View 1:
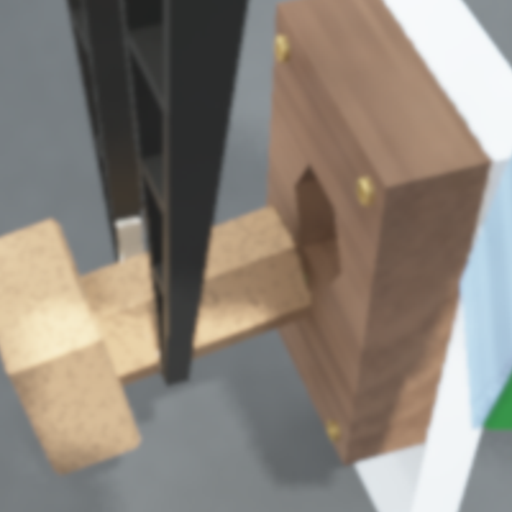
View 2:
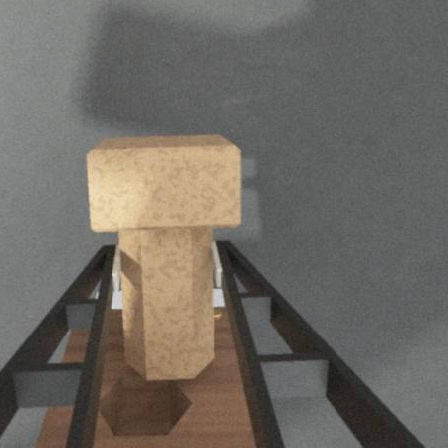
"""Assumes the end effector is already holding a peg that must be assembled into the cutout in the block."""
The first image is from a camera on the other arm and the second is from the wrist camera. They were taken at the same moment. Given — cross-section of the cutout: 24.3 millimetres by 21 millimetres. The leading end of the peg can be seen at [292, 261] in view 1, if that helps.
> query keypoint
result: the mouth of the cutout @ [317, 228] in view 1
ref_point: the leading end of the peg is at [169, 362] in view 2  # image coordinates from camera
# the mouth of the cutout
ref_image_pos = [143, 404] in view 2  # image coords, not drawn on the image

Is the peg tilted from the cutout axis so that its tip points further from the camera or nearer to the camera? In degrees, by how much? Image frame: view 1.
nearer, 7°
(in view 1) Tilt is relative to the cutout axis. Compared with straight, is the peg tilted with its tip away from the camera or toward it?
It's tilted with its tip toward the camera.
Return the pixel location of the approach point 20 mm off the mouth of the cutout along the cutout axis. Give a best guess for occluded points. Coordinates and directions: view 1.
[216, 253]
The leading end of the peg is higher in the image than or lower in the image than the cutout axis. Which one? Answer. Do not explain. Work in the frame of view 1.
lower
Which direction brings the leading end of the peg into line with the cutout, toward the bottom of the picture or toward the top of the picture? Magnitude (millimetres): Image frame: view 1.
up, 5 mm
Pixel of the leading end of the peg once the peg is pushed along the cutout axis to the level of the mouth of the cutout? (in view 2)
[170, 367]
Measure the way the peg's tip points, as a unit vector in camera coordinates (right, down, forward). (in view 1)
[0.93, -0.36, 0.03]
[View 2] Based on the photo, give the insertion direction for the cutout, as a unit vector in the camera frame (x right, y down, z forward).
[0.03, 0.93, 0.36]
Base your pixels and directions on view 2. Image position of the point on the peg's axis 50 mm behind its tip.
[164, 178]
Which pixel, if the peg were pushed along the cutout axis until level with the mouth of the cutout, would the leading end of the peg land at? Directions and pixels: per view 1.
[300, 259]
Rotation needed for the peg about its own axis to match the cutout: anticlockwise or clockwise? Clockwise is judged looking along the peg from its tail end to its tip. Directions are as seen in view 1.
clockwise
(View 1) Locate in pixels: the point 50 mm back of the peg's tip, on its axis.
[56, 349]
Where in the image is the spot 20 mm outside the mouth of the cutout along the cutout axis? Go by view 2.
[139, 335]
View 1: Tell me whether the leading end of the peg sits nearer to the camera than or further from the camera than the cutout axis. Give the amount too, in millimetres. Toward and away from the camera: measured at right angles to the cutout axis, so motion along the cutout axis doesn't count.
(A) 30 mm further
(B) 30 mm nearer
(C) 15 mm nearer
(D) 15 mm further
D
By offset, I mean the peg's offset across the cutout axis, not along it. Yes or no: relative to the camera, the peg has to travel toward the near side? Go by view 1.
Yes
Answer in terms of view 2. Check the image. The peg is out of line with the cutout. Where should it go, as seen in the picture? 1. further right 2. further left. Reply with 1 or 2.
2
